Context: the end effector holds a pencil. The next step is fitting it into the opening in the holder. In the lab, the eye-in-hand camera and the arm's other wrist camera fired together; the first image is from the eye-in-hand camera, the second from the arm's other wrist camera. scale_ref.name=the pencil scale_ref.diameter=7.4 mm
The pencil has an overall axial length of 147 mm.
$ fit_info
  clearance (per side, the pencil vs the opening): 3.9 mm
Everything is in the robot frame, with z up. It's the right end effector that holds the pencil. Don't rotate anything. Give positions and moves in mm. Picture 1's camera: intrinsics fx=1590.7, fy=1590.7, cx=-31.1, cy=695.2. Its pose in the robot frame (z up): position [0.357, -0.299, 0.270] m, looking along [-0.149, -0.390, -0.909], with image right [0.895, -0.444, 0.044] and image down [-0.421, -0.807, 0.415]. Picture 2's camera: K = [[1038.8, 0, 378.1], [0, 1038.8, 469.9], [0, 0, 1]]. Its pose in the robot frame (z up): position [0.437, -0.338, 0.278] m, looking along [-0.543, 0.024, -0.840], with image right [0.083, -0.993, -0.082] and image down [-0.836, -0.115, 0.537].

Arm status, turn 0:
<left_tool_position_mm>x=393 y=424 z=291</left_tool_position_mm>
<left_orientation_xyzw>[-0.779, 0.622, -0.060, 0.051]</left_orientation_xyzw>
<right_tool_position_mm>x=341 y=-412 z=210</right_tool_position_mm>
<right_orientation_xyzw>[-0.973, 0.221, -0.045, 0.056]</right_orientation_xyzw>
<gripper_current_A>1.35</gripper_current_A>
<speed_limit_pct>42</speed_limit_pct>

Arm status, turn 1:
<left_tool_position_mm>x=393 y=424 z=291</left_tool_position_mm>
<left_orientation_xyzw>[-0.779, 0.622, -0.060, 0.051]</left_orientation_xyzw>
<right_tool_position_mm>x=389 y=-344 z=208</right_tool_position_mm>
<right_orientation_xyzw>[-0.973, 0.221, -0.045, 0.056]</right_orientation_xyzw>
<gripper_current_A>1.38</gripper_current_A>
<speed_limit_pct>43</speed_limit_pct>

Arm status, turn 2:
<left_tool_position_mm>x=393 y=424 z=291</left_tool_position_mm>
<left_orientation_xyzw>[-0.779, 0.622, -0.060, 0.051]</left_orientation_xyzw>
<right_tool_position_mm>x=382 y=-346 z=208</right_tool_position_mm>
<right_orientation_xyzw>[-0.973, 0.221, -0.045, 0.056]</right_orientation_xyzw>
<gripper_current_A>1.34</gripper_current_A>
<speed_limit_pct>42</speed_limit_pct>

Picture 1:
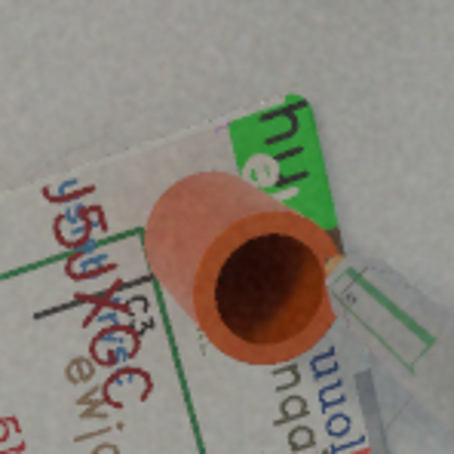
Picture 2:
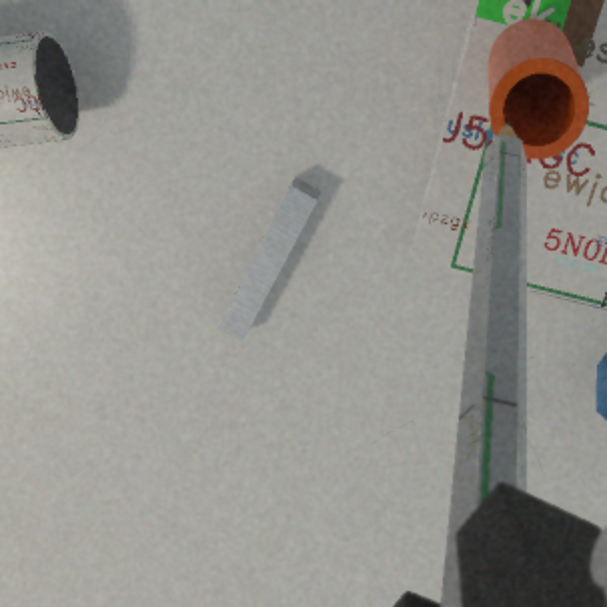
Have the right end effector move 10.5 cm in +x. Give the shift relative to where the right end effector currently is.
x=105 y=0 z=0
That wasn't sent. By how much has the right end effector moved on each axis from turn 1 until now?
x=-7 y=-2 z=0
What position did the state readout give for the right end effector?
x=382 y=-346 z=208
